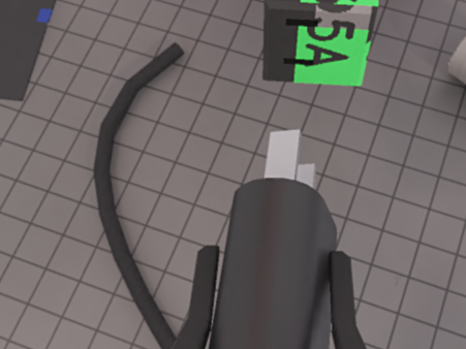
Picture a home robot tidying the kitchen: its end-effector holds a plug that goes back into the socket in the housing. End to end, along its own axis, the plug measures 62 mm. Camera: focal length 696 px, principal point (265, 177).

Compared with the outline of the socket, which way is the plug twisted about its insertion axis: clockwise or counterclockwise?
It's twisted counterclockwise.

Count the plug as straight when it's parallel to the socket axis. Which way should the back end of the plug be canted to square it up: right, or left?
It should be canted right.

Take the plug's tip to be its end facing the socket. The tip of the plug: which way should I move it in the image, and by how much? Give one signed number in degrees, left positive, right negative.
3°

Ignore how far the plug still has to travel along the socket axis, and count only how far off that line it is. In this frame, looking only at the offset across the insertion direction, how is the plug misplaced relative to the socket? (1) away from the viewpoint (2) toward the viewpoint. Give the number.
1

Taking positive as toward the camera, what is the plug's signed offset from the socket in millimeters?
-8 mm

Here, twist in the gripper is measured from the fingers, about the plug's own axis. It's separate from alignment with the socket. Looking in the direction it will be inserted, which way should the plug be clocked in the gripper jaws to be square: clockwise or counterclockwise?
Clockwise
